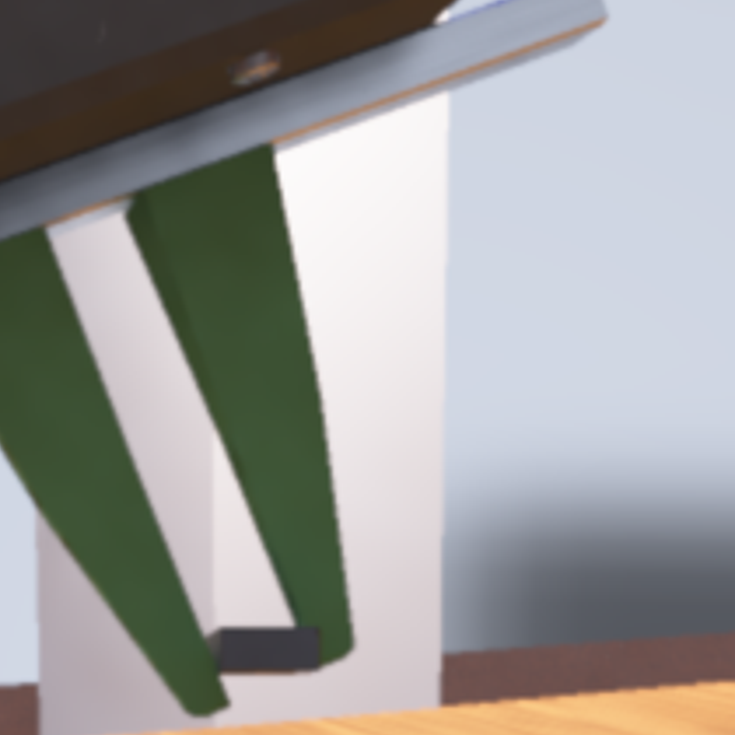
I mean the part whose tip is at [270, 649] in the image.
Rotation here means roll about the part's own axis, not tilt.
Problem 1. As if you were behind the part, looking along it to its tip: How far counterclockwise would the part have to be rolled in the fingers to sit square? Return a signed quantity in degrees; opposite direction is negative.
-22
